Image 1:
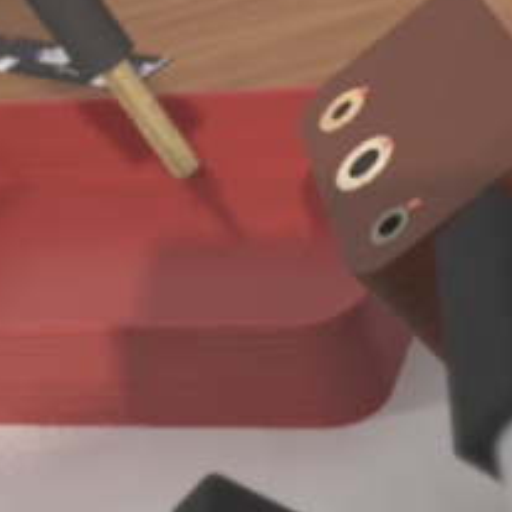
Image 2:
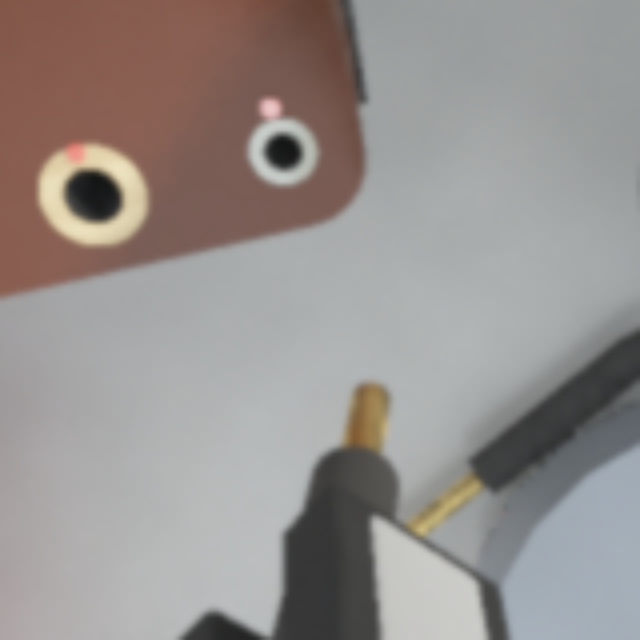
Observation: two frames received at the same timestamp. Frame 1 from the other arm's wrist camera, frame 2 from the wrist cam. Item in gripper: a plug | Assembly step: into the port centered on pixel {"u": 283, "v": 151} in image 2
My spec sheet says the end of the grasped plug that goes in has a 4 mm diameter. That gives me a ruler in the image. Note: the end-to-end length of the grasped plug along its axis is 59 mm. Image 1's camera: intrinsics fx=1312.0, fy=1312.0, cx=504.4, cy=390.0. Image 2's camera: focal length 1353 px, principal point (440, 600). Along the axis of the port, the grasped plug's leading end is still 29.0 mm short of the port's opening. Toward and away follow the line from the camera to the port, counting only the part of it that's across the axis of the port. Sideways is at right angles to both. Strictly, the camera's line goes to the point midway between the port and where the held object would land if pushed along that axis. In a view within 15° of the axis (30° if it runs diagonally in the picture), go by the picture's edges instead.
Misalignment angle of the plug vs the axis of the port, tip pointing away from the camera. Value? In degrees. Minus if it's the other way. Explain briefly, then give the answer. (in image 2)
If it were straight, the plug would be seen about 33° from end-on
It's seen about 26° from end-on
Its rear end leans 33 - 26 = 7° toward the camera, so its tip points away from the camera
=> 7
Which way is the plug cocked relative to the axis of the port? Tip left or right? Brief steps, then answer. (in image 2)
Tip at (371, 396)
10 mm back along its center line: (362, 443)
If it were straight, that would be at (378, 455)
The difference has a component of 14.5 px left
At about 10.67 px/mm, that's 14.5 / 10.67 = 1.4 mm
Its rear end leans asin(1.4 / 10) = 8° that way, so its tip points right
=> Right
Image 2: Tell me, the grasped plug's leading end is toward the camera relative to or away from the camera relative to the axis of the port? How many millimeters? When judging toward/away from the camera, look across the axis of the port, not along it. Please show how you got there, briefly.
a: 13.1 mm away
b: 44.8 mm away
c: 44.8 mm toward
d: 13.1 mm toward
Image 2: tip at (371, 396), port at (283, 151)
Image 1: tip at (189, 171), port at (389, 225)
Let g be the gap along the axis, d the offset away from image 2's camera, and s the offset to the right in image 2
s ≈ 7.2 mm
In image 2 it looks 23.1 mm out along the axis: 0.39 g + 0.92 d - 0.05 s = 23.1
In image 1 it looks 24.4 mm out along the axis: 0.87 g + 0.17 d - 0.45 s = 24.4
Solving: g = 29.2 mm, d = 13.1 mm
=> a
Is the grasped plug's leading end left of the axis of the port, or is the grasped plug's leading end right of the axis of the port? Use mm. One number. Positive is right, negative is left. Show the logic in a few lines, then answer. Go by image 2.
Tip at (371, 396), port at (283, 151)
Gap along the axis ≈ 29.0 mm
Pushed straight in, it lands at (356, 260)
Its miss has a component of 64.1 px right
Scale that way ≈ 8.94 px/mm
Offset = 64.1 / 8.94 = 7.2 mm
=> 7.2
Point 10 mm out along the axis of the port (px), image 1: (348, 182)
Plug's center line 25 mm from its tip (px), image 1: (75, 15)
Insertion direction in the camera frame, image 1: [0.56, 0.56, 0.61]
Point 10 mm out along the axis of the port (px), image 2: (284, 191)
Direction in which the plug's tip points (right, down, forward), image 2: [0.04, -0.56, 0.83]
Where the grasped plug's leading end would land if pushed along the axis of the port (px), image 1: (322, 297)
